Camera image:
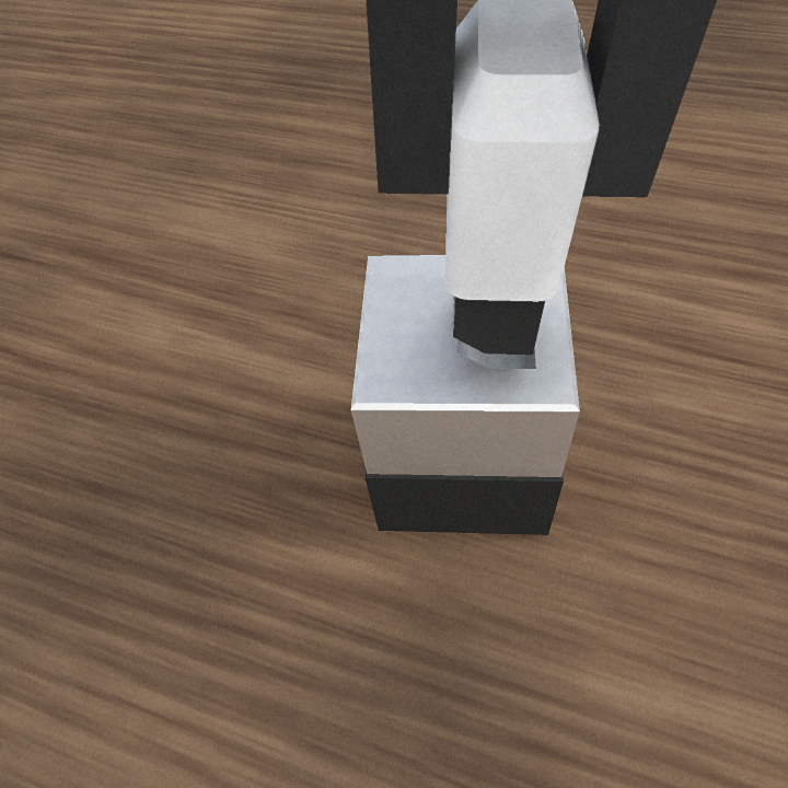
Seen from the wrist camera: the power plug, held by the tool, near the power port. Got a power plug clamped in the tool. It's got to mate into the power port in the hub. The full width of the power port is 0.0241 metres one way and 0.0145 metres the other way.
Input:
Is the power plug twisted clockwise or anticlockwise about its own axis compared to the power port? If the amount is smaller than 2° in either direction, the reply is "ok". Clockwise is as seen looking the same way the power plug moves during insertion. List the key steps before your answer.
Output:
Across its tip, its midline runs from (453, 303) to (529, 304)
Matched to the power port, that would run from (453, 303) to (529, 304)
So it's rolled about 0°
Final answer: ok

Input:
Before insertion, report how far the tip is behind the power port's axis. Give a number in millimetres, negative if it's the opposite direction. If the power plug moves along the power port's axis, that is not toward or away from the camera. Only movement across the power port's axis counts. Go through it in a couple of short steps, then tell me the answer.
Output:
Tip at (491, 304), power port at (495, 318)
Gap along the axis ≈ 5.4 mm
Pushed straight in, it lands at (490, 322)
Its miss has a component of 3.9 px toward the viewer
Scale that way ≈ 3.97 px/mm
Offset = 3.9 / 3.97 = 1.0 mm
Final answer: -1.0
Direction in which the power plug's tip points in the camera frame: [0.03, 0.55, 0.83]
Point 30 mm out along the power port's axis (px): (503, 196)
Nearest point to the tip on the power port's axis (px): (496, 300)
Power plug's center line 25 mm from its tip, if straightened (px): (497, 199)
